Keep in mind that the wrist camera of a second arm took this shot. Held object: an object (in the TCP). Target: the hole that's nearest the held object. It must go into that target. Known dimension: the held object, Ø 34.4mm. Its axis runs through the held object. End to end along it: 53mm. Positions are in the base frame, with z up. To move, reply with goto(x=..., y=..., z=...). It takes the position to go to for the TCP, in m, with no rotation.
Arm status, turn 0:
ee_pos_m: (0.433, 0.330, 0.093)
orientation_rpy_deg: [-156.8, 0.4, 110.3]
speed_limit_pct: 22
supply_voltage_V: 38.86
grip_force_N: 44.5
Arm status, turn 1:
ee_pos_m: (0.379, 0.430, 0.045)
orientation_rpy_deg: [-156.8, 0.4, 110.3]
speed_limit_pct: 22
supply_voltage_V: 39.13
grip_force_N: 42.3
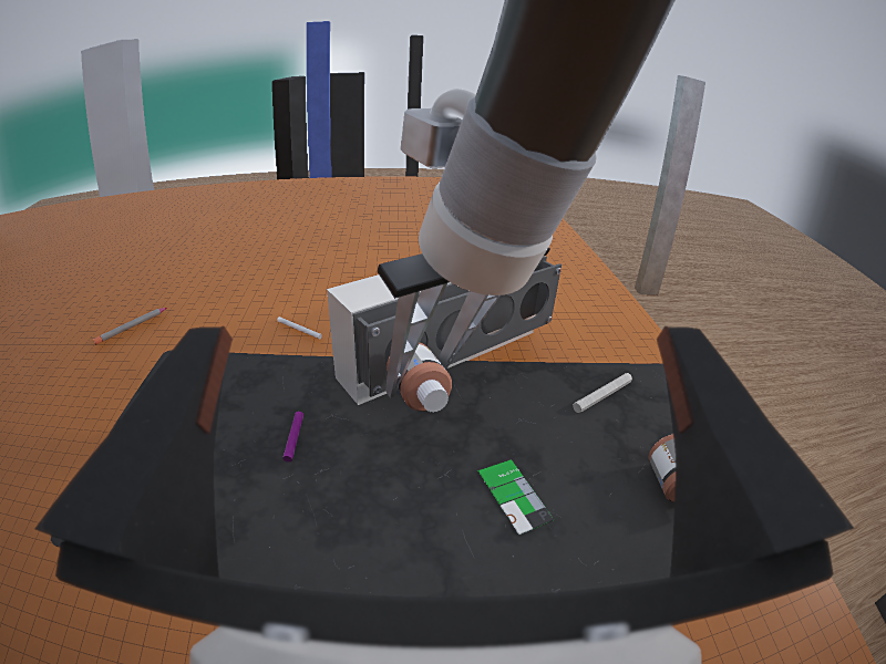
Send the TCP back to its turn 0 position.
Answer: goto(x=0.433, y=0.330, z=0.093)

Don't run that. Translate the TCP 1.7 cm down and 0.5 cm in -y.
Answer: goto(x=0.379, y=0.425, z=0.028)
